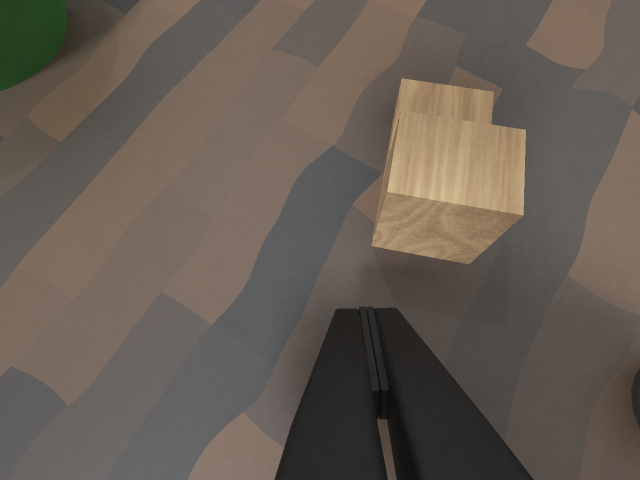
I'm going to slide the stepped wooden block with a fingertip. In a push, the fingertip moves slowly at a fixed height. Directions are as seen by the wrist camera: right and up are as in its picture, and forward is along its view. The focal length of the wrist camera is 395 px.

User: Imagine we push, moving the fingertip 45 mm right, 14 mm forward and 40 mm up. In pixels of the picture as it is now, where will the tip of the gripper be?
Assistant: [485, 200]

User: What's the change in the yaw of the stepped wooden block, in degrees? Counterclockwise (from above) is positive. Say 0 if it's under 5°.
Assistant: 22
